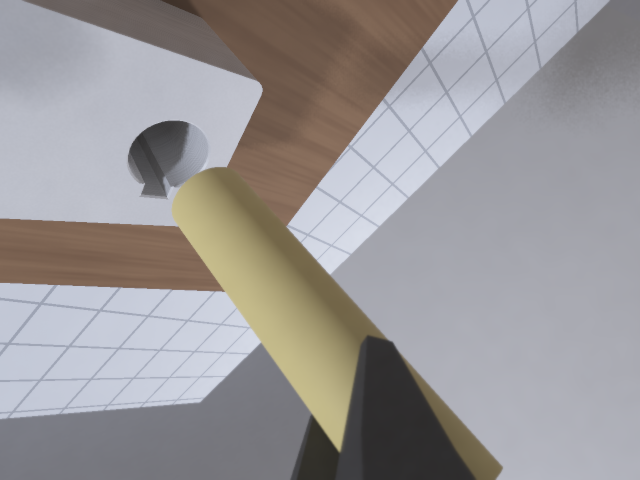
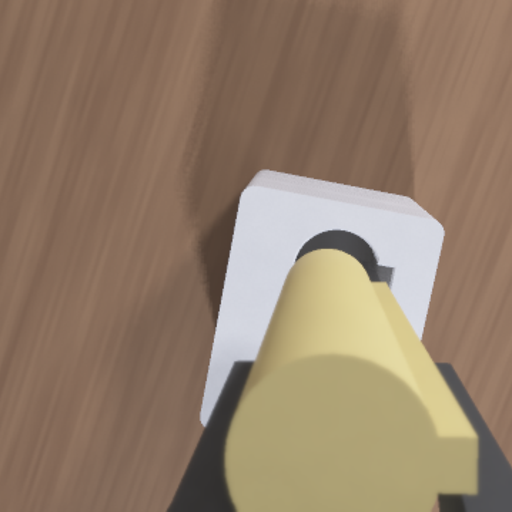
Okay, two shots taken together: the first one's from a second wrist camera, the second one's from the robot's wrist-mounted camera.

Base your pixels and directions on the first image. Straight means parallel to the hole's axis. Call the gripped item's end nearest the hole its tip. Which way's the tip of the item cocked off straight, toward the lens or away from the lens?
Toward
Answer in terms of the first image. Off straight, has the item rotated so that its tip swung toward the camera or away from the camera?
Toward the camera
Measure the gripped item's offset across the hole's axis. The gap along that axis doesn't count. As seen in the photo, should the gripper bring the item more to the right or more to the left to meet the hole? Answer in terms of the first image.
It should bring it more to the left.
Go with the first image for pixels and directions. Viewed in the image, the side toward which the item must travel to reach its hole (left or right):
Left
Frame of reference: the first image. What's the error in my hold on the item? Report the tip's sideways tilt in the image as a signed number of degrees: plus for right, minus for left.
-6°
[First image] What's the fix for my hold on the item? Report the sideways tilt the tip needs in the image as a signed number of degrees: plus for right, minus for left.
6°
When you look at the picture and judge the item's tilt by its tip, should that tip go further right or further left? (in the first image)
The tip should go further right.
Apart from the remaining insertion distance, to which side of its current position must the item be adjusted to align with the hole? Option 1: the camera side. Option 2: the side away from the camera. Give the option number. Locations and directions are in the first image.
2
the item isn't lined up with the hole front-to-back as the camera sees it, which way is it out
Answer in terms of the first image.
forward, toward the camera
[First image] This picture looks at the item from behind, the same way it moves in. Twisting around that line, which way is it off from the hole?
Counterclockwise.
